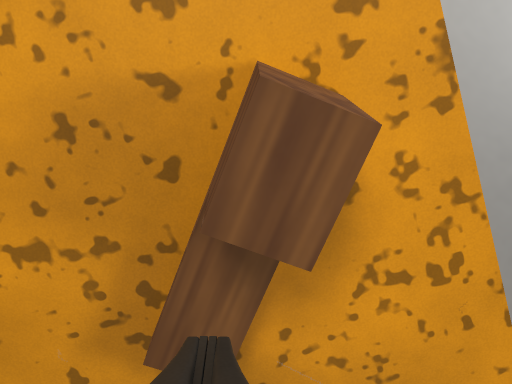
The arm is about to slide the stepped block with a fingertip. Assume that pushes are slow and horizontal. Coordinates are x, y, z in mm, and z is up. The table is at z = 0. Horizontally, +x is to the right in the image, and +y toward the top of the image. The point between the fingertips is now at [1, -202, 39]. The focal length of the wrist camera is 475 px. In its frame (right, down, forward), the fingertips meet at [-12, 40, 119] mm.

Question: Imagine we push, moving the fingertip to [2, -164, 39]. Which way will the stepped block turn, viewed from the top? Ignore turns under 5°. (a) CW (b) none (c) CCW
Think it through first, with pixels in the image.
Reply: The push goes from [208, 352] to [209, 210].
In the image, it goes mostly up.
The center of mass is at [255, 207]. Projected to the push's height, it's at [256, 242].
The push's line passes left of the center of mass.
Pushing up, left of the center of mass, turns it clockwise.
Answer: a
